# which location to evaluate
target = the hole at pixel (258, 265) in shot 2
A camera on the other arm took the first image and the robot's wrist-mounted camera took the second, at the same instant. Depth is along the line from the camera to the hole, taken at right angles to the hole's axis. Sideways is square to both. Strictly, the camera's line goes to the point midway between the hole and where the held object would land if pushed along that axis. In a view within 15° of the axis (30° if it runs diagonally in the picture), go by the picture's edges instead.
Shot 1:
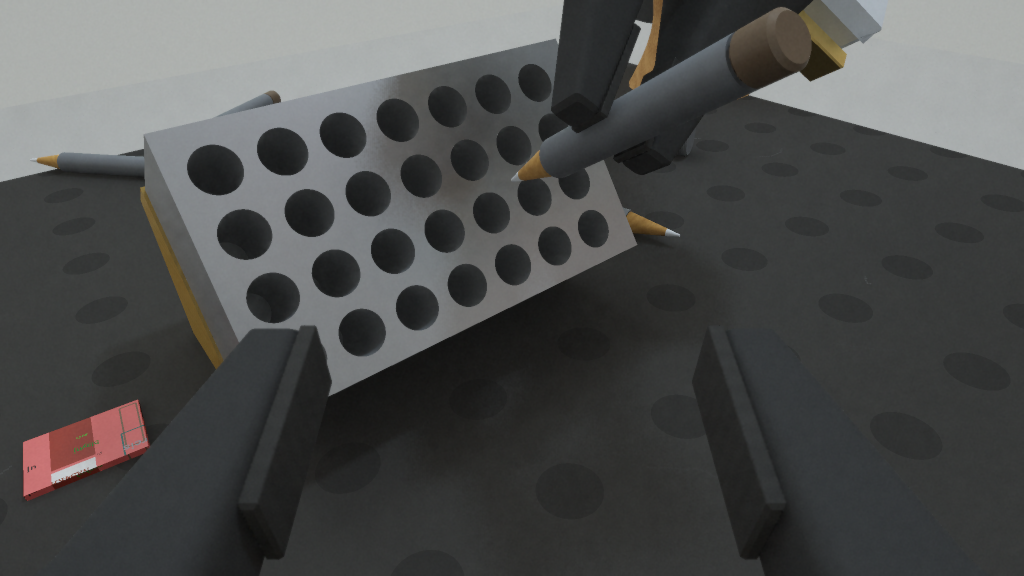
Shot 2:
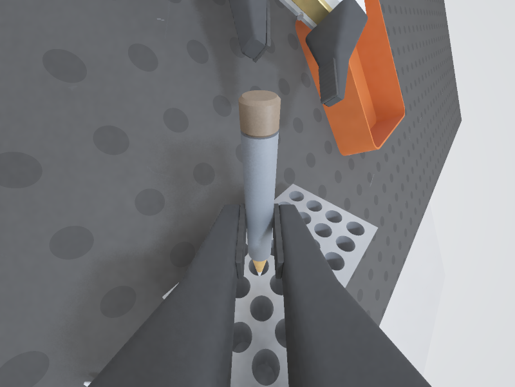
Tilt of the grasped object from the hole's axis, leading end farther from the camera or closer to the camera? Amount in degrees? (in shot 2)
closer, 1°
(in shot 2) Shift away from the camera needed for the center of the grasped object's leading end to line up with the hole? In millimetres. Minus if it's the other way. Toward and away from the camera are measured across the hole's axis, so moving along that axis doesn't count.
+9.4
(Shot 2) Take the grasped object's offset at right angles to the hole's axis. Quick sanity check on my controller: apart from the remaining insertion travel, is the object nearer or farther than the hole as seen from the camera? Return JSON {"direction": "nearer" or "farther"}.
{"direction": "nearer"}
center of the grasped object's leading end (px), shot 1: (512, 180)
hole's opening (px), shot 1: (491, 212)
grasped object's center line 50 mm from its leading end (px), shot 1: (616, 127)
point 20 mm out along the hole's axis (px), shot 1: (524, 196)
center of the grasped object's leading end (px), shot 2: (259, 275)
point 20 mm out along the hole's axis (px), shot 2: (258, 248)
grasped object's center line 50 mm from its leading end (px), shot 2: (259, 216)
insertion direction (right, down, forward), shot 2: [-0.01, 0.74, 0.68]
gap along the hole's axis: 7.3 mm
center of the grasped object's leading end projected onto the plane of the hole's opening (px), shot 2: (259, 280)
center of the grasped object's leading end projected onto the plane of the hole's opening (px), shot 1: (501, 186)
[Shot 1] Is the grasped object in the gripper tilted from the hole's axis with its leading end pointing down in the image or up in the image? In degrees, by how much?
up, 1°
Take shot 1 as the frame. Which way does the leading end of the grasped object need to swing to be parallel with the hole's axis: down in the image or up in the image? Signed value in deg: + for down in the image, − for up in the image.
+1
